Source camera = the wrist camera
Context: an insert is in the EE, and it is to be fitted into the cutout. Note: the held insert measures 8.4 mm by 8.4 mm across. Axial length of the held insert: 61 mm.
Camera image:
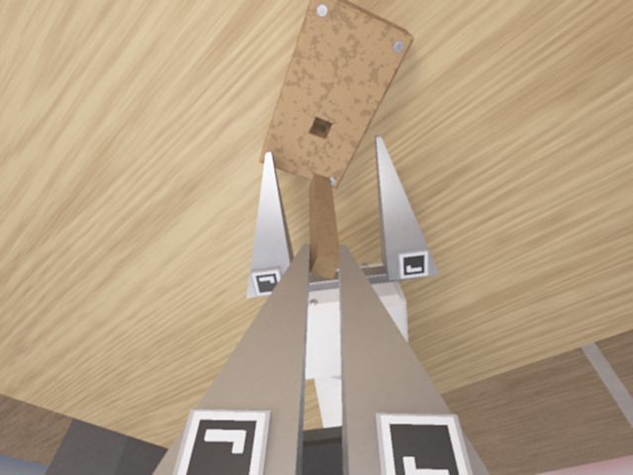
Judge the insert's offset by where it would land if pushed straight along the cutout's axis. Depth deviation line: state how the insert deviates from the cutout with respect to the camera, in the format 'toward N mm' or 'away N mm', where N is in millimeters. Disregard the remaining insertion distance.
away 14 mm
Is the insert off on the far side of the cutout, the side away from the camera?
Yes
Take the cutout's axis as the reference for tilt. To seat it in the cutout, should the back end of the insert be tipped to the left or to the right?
left
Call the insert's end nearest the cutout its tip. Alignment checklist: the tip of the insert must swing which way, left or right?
right
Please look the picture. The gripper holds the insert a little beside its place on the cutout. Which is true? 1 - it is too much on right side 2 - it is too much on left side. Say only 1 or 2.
2
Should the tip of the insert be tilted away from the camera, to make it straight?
No
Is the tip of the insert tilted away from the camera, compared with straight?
Yes
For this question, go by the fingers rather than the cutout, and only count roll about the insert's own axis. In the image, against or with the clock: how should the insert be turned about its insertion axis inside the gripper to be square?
against the clock
